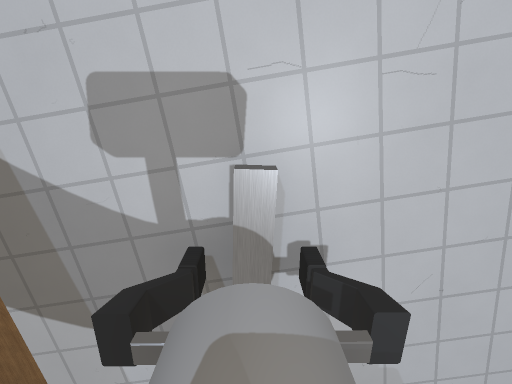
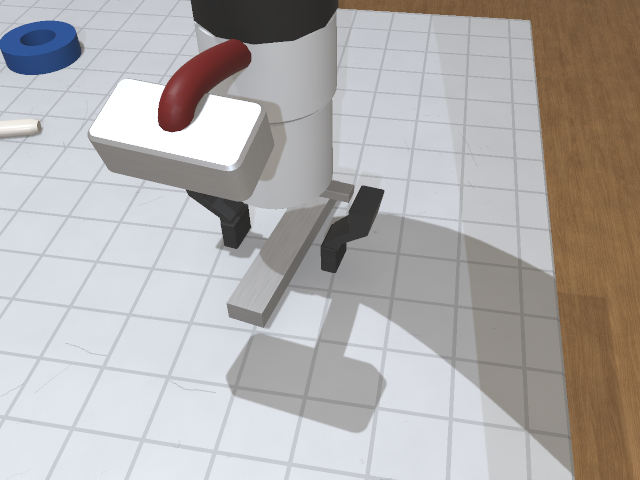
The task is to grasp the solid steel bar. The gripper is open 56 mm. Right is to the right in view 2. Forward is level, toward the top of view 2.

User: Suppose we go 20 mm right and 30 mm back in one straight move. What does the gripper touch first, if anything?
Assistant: The solid steel bar
